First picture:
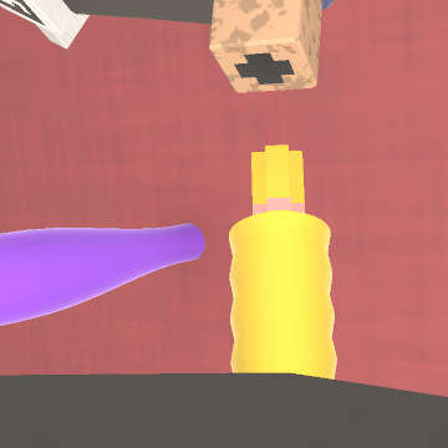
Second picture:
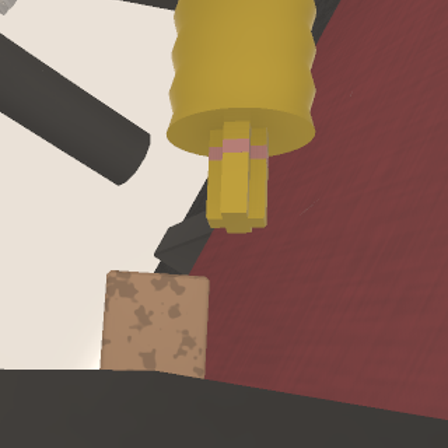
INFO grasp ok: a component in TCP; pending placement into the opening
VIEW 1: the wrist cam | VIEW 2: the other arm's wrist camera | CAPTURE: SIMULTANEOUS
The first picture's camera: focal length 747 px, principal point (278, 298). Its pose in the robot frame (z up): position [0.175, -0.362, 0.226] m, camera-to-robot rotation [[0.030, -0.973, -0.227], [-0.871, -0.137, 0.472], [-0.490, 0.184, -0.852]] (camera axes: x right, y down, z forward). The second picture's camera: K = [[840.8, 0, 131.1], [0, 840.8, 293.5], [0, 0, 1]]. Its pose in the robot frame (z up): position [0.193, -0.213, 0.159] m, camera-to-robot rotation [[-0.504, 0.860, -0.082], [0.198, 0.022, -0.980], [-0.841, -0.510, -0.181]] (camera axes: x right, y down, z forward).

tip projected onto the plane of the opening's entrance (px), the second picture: (233, 287)
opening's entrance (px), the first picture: (264, 69)
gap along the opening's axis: 7.9 mm
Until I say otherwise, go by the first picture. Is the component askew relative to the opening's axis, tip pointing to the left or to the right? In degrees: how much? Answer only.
6° left
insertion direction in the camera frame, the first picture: [0.07, -0.97, 0.23]
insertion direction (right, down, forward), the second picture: [-0.07, 0.98, -0.17]
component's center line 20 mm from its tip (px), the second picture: (241, 76)
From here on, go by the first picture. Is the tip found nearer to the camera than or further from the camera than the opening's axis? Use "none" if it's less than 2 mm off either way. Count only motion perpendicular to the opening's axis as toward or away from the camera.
further
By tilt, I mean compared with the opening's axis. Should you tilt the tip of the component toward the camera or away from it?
toward
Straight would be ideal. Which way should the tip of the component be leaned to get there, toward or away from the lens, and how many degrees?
Toward the lens, 2°
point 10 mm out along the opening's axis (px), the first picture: (258, 140)
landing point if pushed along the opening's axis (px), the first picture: (280, 104)
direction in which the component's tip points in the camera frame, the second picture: [-0.07, 0.96, -0.28]
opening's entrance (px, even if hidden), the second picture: (156, 282)
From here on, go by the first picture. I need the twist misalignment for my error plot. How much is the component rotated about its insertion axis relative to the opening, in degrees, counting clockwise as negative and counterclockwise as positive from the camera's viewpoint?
-14°
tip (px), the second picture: (236, 223)
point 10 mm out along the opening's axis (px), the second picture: (161, 201)
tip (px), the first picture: (276, 156)
